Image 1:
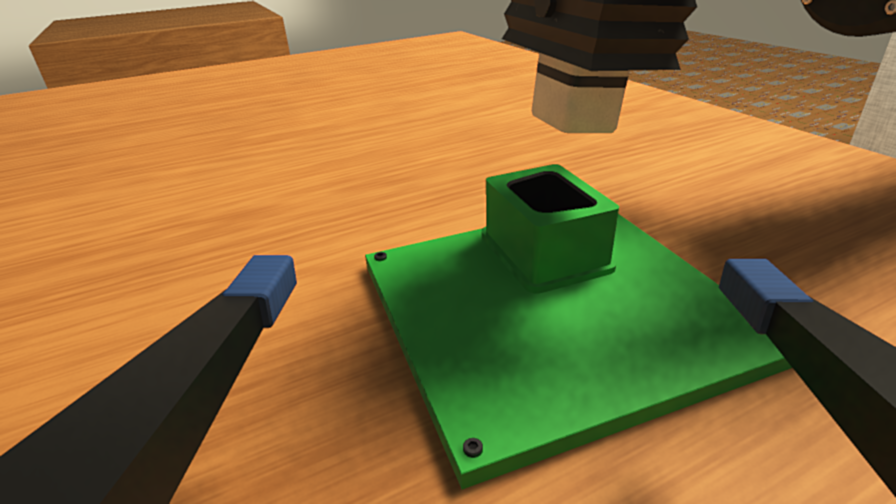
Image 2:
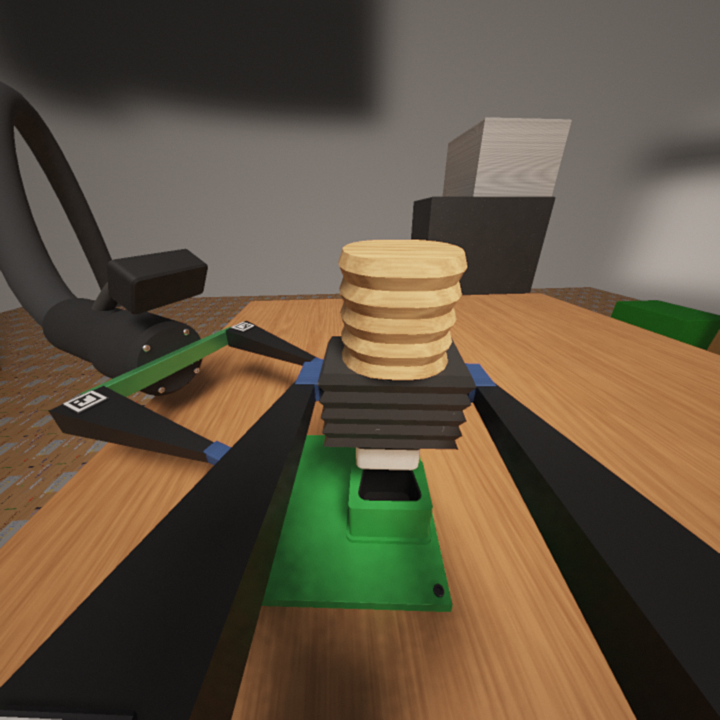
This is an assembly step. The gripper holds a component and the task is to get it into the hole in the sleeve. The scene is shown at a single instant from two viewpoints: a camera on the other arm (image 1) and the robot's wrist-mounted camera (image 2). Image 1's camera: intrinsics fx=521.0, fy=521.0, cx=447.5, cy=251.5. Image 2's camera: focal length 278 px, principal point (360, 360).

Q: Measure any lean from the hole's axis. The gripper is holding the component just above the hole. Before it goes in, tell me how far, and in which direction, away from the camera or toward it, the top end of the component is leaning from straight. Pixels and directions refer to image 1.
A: 4 degrees, away from the camera
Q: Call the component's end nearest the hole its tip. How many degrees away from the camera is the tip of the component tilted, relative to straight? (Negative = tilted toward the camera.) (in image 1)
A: -4°
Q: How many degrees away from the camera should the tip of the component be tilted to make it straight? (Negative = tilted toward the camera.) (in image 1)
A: 4°
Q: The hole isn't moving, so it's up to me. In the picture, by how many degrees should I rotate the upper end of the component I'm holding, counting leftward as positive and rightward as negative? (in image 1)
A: 5°
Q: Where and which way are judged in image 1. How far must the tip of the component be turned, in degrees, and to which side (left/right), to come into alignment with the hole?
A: 5 degrees, right
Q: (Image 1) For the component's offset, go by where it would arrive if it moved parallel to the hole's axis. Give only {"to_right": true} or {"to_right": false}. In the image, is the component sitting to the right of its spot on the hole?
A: {"to_right": true}
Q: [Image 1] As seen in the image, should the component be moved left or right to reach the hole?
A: Left
